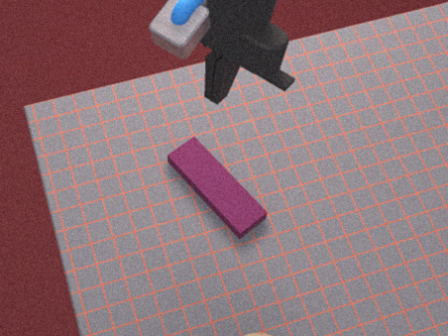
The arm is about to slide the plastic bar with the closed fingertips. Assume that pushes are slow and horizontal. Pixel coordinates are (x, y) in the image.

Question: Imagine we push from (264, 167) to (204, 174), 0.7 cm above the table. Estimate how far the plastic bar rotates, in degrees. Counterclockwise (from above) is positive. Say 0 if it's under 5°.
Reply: 24
